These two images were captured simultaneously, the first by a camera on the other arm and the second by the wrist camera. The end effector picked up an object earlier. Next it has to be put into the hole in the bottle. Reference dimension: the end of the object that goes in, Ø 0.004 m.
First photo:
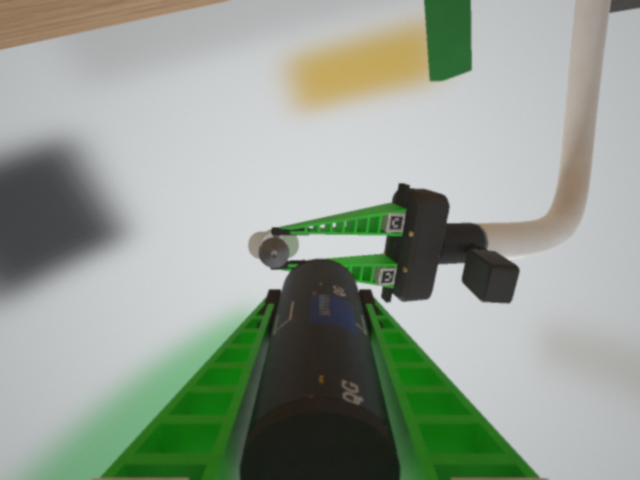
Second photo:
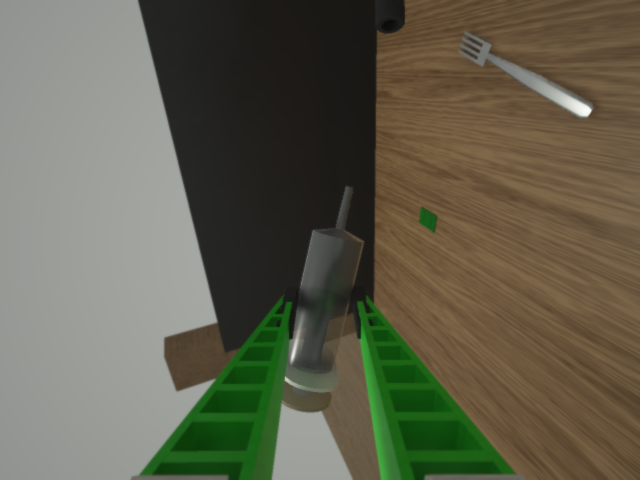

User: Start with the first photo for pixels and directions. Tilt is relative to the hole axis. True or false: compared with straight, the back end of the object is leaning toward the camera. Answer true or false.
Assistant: false

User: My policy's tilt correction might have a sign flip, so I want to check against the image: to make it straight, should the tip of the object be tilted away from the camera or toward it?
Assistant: The tip should be tilted away from the camera.

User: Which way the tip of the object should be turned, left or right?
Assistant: It should be turned to the left.

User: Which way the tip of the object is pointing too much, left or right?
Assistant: It points too much to the right.

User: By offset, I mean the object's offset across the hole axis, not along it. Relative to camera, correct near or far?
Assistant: Near

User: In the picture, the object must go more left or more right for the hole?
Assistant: More right
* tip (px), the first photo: (274, 256)
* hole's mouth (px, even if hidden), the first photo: (320, 272)
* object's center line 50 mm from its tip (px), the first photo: (273, 248)
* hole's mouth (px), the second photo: (390, 25)
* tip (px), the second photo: (349, 187)
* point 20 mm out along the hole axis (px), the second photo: (390, 81)
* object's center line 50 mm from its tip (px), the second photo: (324, 295)
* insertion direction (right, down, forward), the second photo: [-0.01, -1.00, 0.02]
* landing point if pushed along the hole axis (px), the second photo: (348, 70)
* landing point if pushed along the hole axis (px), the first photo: (262, 289)
